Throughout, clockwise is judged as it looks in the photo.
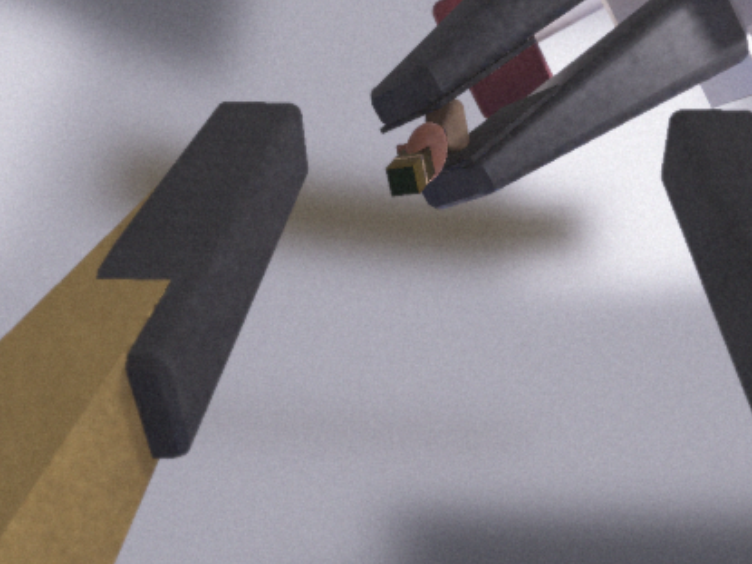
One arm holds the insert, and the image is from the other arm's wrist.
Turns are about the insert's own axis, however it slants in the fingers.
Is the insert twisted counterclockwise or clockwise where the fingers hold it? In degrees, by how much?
19° clockwise
